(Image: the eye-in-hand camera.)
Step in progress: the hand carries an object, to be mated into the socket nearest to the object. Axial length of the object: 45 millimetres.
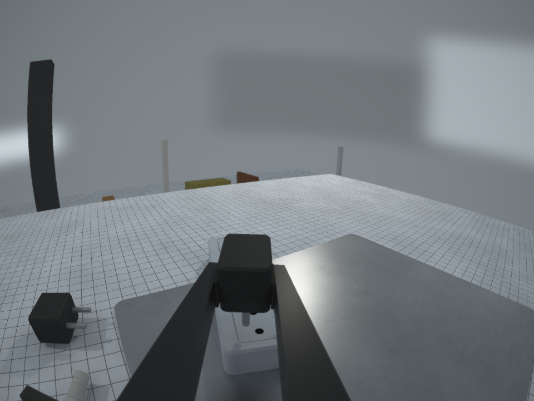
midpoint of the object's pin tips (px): x=246, y=313
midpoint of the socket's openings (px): x=256, y=321
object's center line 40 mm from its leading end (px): x=246, y=257
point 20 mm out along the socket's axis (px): x=256, y=297
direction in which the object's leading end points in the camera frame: [-0.04, 0.94, 0.34]
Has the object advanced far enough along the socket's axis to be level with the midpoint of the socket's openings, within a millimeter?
no
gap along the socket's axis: 14.1 mm
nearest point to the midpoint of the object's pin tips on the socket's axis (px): x=256, y=305
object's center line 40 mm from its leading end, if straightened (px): x=246, y=255
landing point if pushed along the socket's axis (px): x=246, y=329
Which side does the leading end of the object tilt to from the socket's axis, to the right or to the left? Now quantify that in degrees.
0°
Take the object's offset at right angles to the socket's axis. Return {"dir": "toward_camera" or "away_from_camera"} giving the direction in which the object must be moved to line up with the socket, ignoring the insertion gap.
{"dir": "away_from_camera"}
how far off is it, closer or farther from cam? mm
closer, 8.2 mm
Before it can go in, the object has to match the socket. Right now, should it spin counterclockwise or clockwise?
counterclockwise
